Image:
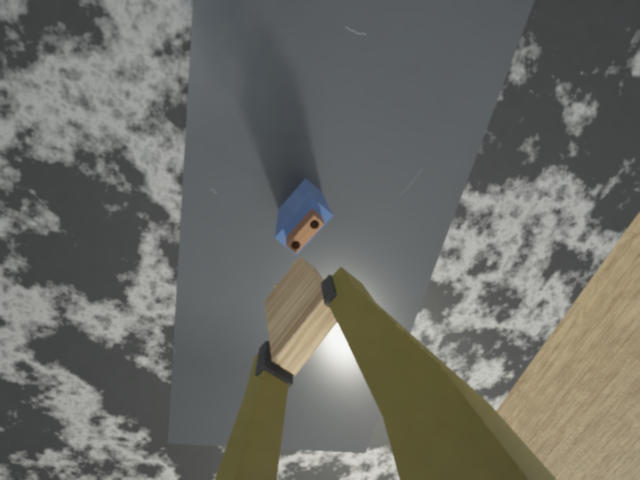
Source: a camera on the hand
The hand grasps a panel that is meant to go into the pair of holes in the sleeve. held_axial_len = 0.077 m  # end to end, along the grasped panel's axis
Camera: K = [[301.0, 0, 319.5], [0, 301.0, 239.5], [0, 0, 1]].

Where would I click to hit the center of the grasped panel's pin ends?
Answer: (287, 276)
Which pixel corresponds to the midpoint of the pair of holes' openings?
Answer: (305, 234)
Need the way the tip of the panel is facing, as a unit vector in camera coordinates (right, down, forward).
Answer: [-0.22, -0.18, 0.96]
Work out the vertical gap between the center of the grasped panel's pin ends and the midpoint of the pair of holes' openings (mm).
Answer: 7.4 mm
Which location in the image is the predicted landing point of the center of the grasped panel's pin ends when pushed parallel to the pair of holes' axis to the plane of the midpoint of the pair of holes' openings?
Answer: (287, 271)
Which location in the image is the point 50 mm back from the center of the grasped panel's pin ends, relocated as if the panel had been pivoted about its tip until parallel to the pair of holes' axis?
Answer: (286, 326)
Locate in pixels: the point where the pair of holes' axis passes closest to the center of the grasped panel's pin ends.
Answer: (305, 239)
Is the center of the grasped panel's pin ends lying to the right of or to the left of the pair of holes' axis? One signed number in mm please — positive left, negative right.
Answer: 12.4
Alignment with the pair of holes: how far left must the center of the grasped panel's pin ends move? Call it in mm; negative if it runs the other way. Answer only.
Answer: -12.4
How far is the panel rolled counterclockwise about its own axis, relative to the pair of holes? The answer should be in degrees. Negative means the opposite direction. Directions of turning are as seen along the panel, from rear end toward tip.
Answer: 0.8
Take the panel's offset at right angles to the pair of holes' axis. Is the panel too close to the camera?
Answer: No.
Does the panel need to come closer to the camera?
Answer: Yes.
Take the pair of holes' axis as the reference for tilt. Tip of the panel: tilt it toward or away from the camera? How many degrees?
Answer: Toward, 10.0°
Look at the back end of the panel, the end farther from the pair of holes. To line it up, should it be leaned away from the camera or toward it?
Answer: Away
